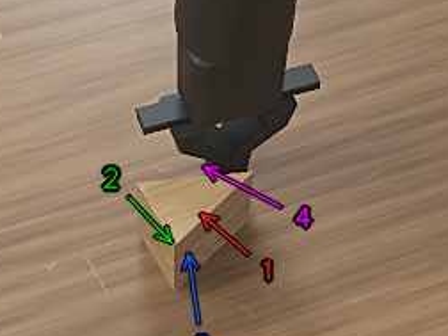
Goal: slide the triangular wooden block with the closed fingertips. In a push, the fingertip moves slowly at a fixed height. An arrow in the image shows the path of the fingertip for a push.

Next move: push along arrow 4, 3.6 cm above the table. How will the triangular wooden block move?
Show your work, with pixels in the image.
The push goes from [280, 206] to [204, 167].
In the image, it goes mostly left.
The center of mass is at [187, 223]. Projected to the push's height, it's at [188, 208].
The push's line passes above the center of mass.
Pushing left, above the center of mass, turns it counterclockwise.
Answer: It slides, and turns counterclockwise by about 60° (seen from above).
